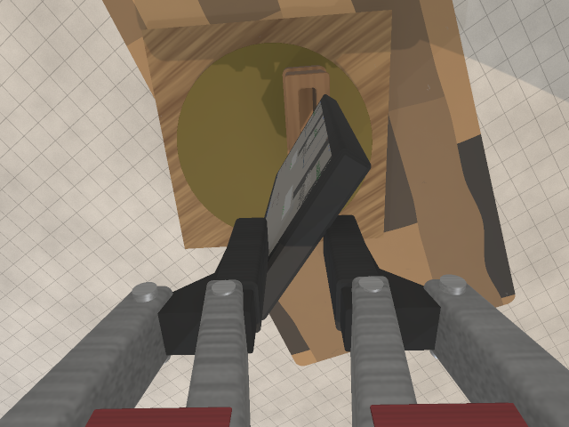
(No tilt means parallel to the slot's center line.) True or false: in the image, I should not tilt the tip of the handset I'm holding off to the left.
False
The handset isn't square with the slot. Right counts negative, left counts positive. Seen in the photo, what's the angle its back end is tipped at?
3°
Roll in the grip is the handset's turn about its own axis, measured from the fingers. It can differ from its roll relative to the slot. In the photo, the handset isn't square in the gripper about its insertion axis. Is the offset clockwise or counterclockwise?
Clockwise
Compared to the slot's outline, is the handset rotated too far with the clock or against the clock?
with
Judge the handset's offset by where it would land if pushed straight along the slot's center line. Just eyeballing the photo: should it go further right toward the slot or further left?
It should go further right.
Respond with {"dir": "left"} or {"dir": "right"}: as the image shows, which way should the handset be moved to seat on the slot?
{"dir": "right"}
